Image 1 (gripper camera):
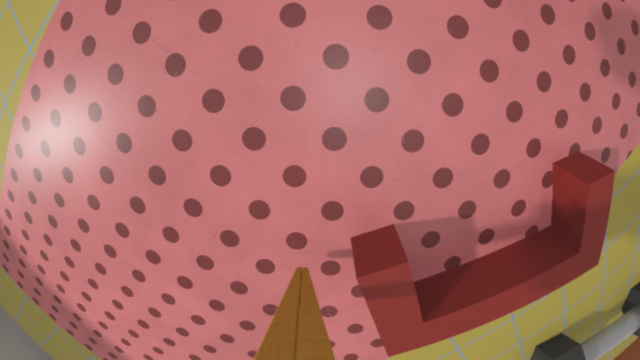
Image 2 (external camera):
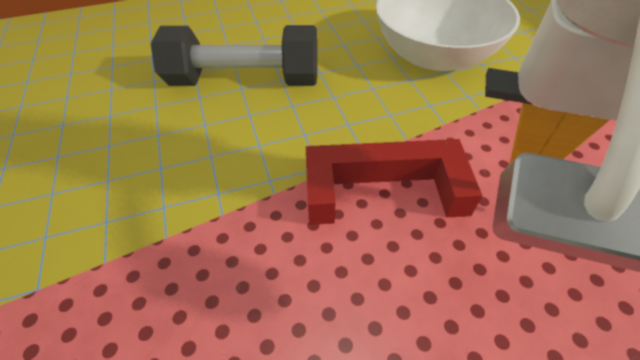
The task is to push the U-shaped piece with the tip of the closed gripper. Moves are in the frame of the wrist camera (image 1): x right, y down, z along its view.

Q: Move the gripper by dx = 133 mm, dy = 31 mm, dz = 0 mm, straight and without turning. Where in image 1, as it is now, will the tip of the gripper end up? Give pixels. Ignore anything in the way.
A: [532, 303]

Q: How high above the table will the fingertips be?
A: 22 mm

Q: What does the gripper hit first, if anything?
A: The U-shaped piece
